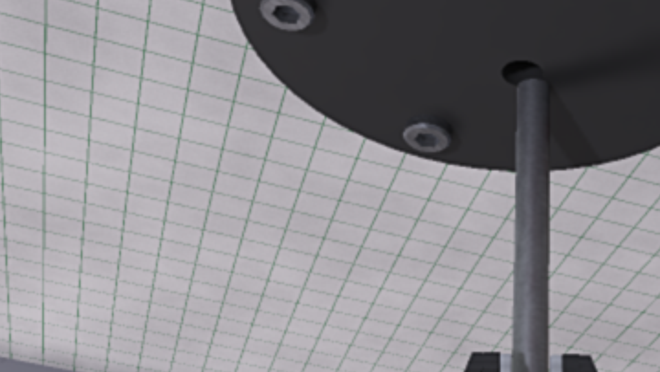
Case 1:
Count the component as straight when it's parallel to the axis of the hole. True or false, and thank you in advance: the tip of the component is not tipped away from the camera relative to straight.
True
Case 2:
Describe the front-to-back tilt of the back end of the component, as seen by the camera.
Leaning away from the camera
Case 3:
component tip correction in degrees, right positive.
4
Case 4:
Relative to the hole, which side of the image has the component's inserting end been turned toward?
Left
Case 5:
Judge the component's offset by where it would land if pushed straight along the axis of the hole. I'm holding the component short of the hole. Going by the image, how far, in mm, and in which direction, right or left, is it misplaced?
2 mm, right
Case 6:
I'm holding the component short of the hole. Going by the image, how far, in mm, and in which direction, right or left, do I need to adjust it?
2 mm, left
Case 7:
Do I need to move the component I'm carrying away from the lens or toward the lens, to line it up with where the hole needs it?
I need to move it toward the lens.
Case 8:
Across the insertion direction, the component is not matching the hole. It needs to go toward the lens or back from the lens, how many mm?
Toward the lens, 2 mm.
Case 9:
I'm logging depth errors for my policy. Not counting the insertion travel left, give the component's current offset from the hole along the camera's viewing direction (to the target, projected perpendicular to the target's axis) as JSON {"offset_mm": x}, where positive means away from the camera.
{"offset_mm": 2}
